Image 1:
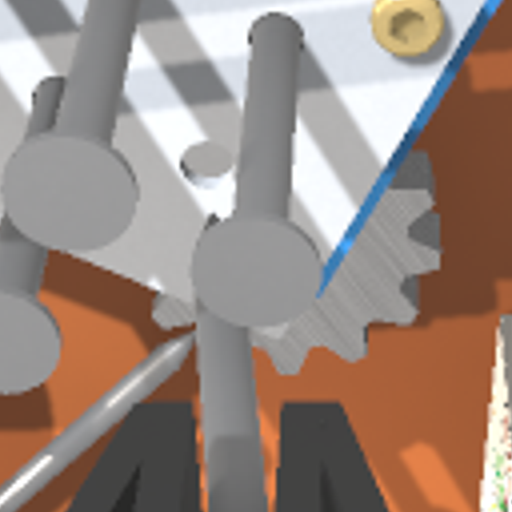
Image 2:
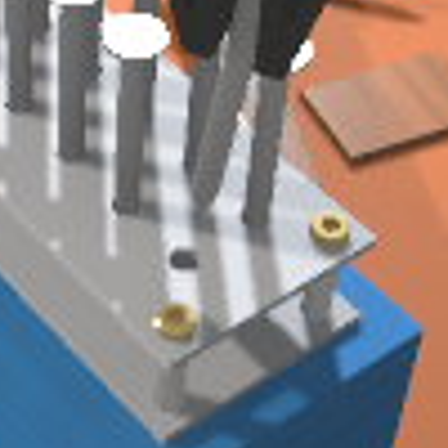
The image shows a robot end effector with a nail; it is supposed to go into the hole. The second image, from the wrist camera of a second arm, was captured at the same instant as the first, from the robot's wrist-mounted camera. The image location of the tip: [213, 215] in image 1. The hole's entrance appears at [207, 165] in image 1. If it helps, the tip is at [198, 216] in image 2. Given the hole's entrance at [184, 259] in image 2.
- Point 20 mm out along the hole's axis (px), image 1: [191, 288]
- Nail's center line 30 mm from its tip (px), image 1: [231, 433]
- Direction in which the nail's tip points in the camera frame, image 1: [-0.12, -0.63, 0.77]
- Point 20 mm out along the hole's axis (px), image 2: [192, 173]
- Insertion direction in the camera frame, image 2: [0.02, 0.67, 0.74]
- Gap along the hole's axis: 10 mm
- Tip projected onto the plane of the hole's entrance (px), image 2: [194, 258]
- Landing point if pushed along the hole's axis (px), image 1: [220, 157]
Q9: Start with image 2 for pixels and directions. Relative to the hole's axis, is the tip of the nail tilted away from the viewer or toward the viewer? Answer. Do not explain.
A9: Away
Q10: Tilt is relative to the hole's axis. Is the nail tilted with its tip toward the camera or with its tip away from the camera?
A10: It's tilted 3° with its tip away from the camera.
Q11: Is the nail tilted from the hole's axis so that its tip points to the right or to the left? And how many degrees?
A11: Left, 6 deg
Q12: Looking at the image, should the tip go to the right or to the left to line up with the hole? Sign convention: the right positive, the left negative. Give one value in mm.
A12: -1
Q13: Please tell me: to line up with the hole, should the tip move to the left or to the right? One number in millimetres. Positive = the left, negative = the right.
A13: 1
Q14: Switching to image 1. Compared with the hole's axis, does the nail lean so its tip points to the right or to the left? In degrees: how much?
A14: Left, 7 deg
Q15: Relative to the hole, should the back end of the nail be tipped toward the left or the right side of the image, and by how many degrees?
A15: Toward the left side, 7 degrees
